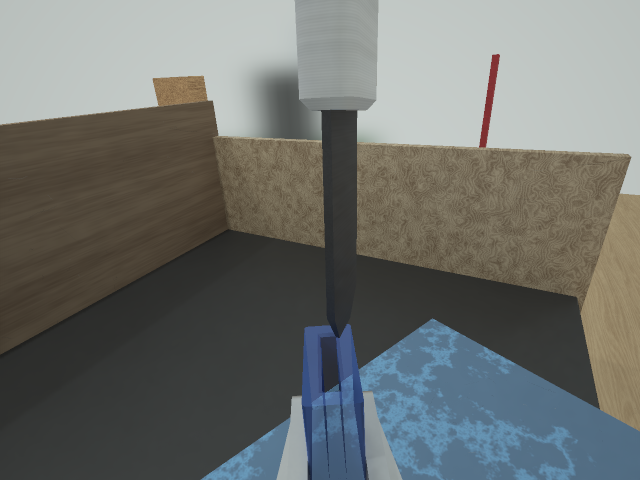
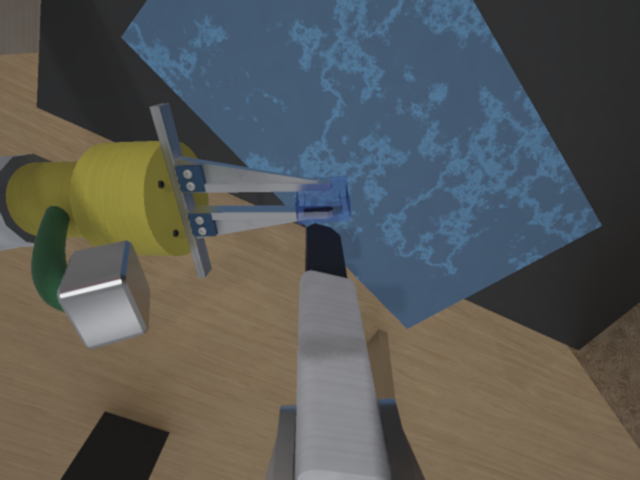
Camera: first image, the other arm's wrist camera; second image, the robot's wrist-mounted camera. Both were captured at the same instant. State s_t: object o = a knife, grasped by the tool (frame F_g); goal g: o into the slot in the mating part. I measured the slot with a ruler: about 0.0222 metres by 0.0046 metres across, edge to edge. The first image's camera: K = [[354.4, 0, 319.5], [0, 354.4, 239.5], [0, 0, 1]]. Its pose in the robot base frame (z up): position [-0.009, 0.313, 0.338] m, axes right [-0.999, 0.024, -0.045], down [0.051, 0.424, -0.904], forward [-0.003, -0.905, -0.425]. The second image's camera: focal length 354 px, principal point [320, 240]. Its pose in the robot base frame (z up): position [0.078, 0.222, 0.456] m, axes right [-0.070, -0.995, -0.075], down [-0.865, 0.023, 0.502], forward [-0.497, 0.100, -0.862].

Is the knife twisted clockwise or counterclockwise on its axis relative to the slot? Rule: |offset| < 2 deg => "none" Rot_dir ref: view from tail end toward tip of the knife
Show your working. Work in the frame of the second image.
Across its tip, its midline runs from [314, 223] to [330, 227]
Matched to the slot, that would run from [313, 226] to [330, 225]
So it's rolled about 21° clockwise
Answer: clockwise

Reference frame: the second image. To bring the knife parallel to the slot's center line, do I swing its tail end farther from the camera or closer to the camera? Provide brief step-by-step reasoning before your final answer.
Tip at [322, 225]
50 mm back along its center line: [326, 279]
If it were straight, that would be at [325, 276]
The difference has a component of 3.5 px farther from the camera
At about 1.87 px/mm, that's 3.5 / 1.87 = 1.9 mm
Its tail end leans asin(1.9 / 50) = 2° that way, so its tip points closer to the camera
Answer: closer

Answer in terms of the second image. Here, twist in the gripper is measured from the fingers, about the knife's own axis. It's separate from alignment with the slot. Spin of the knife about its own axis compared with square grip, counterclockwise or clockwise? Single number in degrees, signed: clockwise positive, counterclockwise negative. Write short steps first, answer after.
Across its tip, its midline runs from [314, 223] to [330, 227]
Square in the fingers, that would run from [313, 226] to [330, 225]
So it's rolled about 21° clockwise
Answer: 21

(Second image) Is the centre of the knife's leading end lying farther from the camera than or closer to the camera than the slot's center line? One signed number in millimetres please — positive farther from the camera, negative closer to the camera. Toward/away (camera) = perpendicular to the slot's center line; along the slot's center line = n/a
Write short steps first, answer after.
The second image: tip at [322, 225], slot at [323, 211]
The first image: tip at [343, 327], slot at [329, 358]
Let g be the gap along the axis, d the offset away from the second image's camera, and s the offset to the right in the second image
s ≈ -1.0 mm
In the second image it looks 7.9 mm out along the axis: 0.41 g + 0.91 d + 0.01 s = 7.9
In the first image it looks 7.4 mm out along the axis: 0.79 g - 0.01 d + 0.62 s = 7.4
Solving: g = 10.2 mm, d = 4.1 mm
Answer: 4.1

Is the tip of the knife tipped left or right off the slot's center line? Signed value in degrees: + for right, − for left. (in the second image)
-1

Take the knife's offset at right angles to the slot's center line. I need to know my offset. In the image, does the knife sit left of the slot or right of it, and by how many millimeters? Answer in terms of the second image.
Left of it, 1.0 mm

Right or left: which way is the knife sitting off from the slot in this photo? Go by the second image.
left
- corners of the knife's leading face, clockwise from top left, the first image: [346, 317], [350, 317], [339, 338], [335, 337]
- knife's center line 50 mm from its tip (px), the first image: [341, 119]
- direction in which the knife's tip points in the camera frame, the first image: [0.03, 0.95, 0.32]
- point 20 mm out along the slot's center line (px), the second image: [324, 227]
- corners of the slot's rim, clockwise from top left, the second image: [303, 209], [342, 206], [342, 213], [304, 216]
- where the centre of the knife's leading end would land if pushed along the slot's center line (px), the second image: [321, 218]
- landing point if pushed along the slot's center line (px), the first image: [345, 360]
